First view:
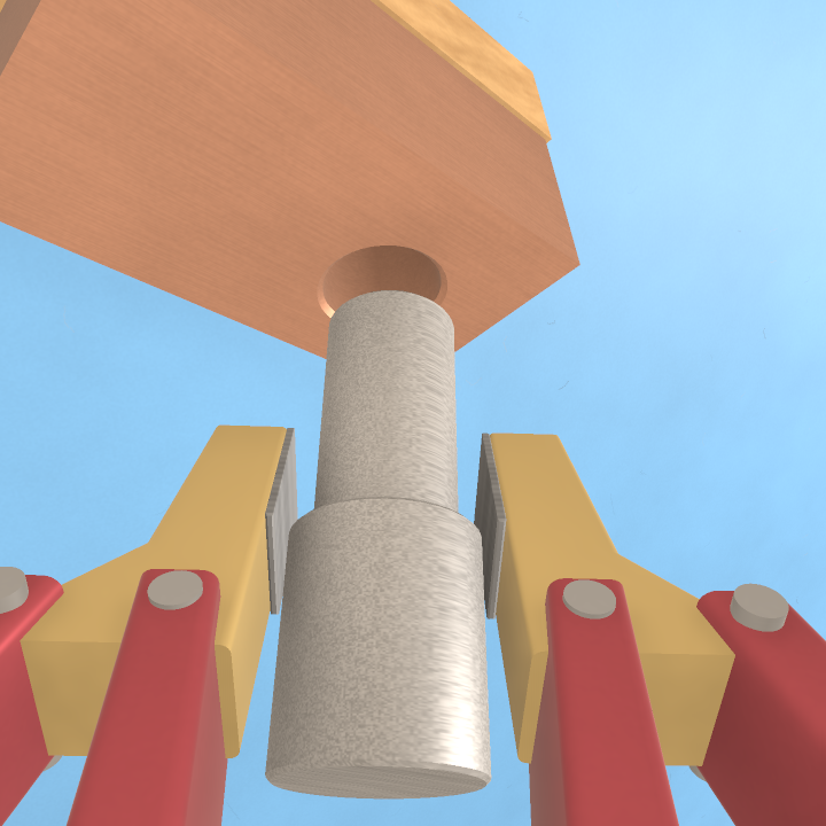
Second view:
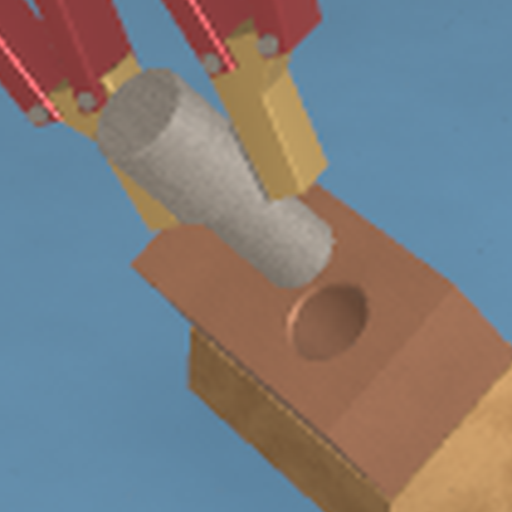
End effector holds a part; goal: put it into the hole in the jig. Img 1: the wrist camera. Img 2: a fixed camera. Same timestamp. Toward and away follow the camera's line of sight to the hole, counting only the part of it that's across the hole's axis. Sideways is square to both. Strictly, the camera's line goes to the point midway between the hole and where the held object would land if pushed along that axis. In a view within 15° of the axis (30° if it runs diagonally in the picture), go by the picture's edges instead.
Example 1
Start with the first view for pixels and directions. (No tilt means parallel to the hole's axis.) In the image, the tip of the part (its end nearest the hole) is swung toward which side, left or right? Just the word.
right

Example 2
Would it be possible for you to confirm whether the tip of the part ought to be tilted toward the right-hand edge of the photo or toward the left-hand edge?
It ought to be tilted toward the left-hand edge.

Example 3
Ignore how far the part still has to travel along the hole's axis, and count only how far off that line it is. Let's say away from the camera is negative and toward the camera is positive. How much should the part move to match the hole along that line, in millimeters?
-8.5 mm

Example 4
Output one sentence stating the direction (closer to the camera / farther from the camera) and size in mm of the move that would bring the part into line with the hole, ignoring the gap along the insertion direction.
Move it 8.5 mm farther from the camera.

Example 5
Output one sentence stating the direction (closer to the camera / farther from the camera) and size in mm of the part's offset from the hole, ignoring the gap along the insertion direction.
The part is 8.5 mm closer to the camera.

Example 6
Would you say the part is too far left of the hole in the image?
No

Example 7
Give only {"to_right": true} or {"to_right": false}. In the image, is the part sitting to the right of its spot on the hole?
{"to_right": true}

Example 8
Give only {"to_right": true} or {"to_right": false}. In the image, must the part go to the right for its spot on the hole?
{"to_right": false}
